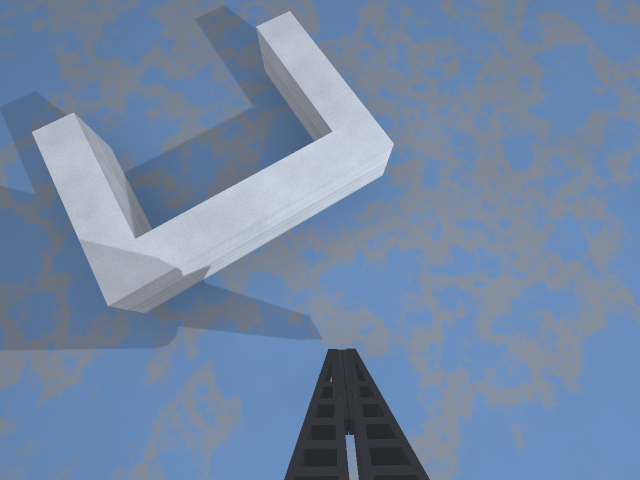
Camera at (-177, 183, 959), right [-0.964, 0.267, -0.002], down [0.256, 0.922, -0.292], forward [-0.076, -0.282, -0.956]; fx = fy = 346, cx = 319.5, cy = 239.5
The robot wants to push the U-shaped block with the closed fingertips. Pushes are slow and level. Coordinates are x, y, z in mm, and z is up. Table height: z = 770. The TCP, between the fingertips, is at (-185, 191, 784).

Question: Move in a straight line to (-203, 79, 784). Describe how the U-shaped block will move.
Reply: It slides, and turns counterclockwise by about 20° (seen from above).
